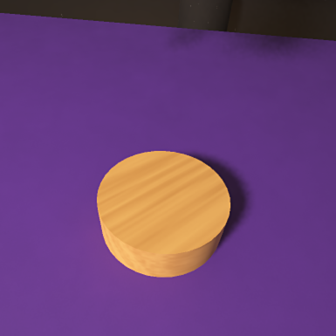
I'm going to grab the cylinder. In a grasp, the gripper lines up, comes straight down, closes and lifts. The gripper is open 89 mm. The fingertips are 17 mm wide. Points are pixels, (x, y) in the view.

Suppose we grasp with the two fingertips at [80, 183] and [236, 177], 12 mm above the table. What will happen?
It's held firmly, and lifts cleanly.
